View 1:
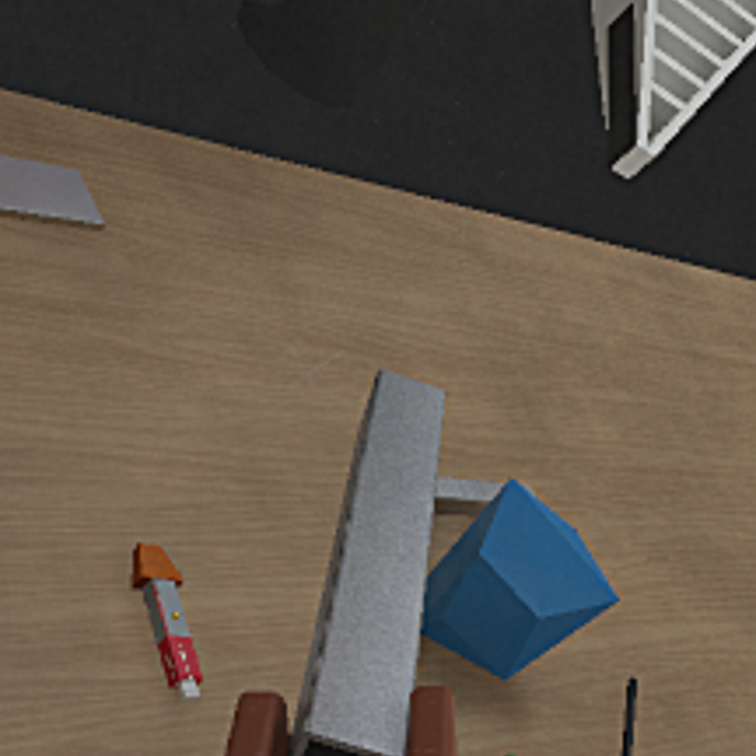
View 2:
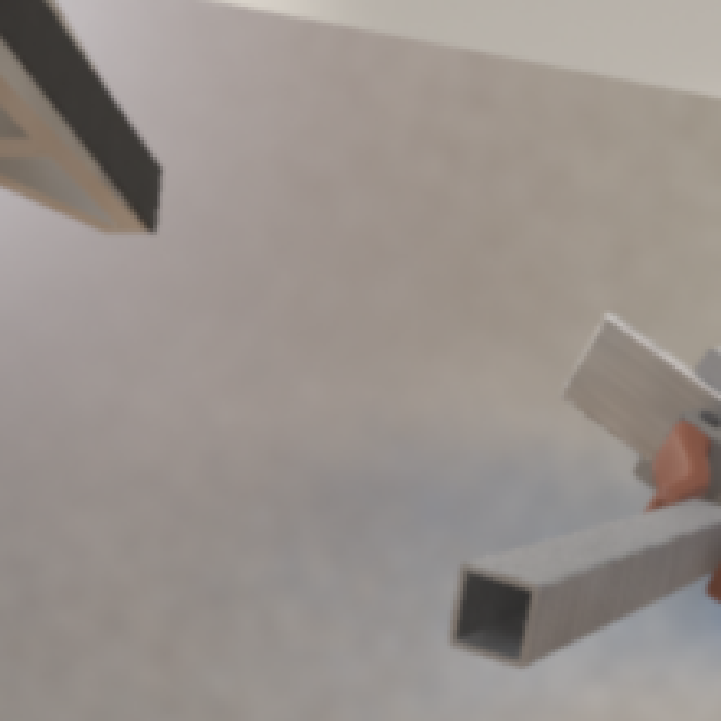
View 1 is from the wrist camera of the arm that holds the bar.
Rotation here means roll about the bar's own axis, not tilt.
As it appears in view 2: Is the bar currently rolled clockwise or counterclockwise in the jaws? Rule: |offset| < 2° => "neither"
Counterclockwise
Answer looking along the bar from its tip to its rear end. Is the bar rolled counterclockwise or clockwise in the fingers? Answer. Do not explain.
Counterclockwise
